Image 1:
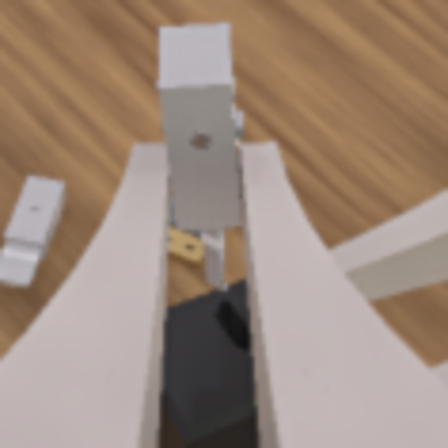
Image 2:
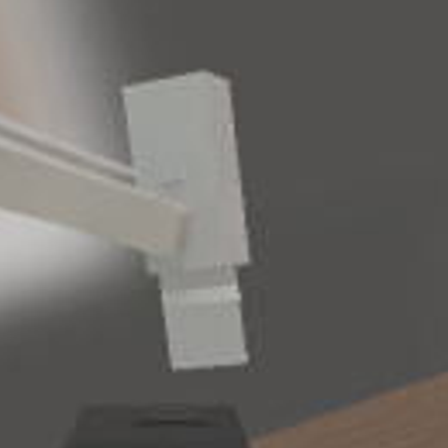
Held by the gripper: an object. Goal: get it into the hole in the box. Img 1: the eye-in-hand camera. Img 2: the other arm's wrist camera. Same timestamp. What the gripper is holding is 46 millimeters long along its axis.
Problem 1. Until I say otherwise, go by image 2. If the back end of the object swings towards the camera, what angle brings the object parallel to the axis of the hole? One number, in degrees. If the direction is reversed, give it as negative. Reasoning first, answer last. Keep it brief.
If it were straight, the object would be seen about 81° from end-on
It's seen about 86° from end-on
Its back end leans 86 - 81 = 5° farther from the camera, so its tip points closer to the camera
Final answer: +5
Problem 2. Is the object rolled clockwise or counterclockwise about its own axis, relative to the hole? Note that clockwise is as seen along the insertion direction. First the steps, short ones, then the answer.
Across its tip, its midline runs from x=177, y=368 to x=246, y=362
Matched to the hole, that would run from x=174, y=370 to x=248, y=361
So it's rolled about 25° clockwise
Final answer: clockwise
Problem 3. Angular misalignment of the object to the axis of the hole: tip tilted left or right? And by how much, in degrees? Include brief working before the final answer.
Tip at x=211, y=365
30 mm back along its center line: x=188, y=184
If it were straight, that would be at x=213, y=182
The difference has a component of 24.1 px left
At about 6.1 px/mm, that's 24.1 / 6.1 = 4.0 mm
Its back end leans asin(4.0 / 30) = 8° that way, so its tip points right
Final answer: right, 8 degrees
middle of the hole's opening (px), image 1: x=235, y=327
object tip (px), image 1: x=215, y=262
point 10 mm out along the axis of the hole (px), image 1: x=233, y=284
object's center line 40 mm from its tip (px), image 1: x=197, y=85
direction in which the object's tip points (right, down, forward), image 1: [0.00, 0.73, 0.68]
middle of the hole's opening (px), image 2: x=173, y=423
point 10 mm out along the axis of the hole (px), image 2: x=173, y=365
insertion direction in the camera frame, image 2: [-0.02, 0.96, 0.27]
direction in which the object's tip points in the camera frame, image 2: [0.11, 0.97, 0.20]
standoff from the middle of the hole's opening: 10.1 mm
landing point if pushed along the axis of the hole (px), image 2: x=211, y=423
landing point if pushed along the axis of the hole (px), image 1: x=217, y=305
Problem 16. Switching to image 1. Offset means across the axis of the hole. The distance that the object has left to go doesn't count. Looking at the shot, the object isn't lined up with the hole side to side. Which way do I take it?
Right
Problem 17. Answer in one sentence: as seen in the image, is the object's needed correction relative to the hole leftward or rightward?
Its needed correction is rightward.
